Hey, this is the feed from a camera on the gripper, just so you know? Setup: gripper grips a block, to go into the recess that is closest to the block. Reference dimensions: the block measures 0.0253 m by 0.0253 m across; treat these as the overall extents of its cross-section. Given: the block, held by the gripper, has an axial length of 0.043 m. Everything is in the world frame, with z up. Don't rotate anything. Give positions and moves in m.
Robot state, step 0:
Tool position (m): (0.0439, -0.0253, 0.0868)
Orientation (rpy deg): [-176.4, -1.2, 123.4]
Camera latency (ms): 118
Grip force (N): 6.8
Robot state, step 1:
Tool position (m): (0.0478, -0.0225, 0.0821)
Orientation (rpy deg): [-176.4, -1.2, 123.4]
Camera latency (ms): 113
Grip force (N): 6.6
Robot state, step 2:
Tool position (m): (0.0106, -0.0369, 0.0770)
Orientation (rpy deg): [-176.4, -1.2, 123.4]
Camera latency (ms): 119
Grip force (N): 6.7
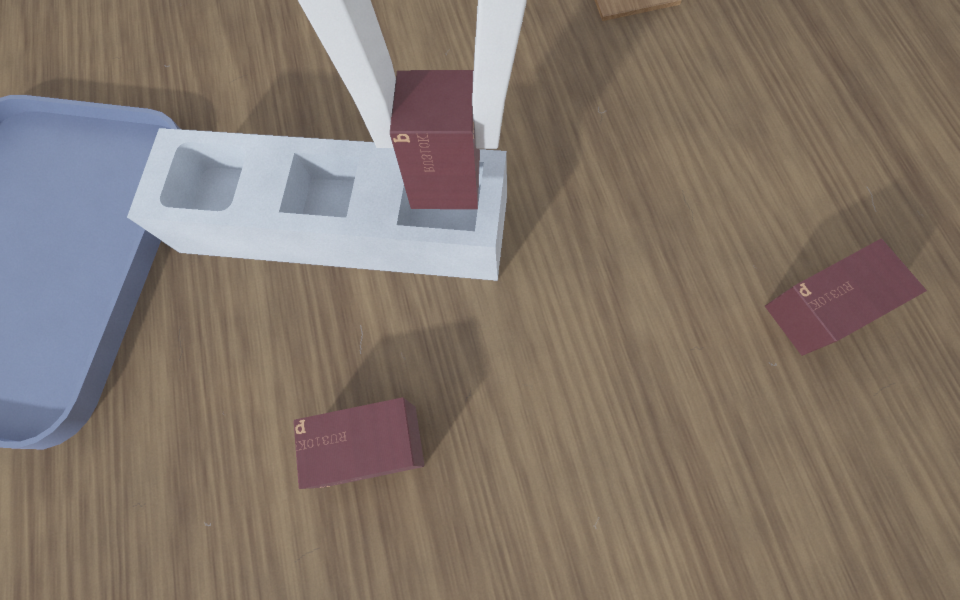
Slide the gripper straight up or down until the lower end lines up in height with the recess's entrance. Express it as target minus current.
(0.0000, 0.0000, -0.0114)
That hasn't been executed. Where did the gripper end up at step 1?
(0.0478, -0.0225, 0.0821)
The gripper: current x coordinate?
0.0106
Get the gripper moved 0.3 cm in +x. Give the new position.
(0.0136, -0.0369, 0.0770)
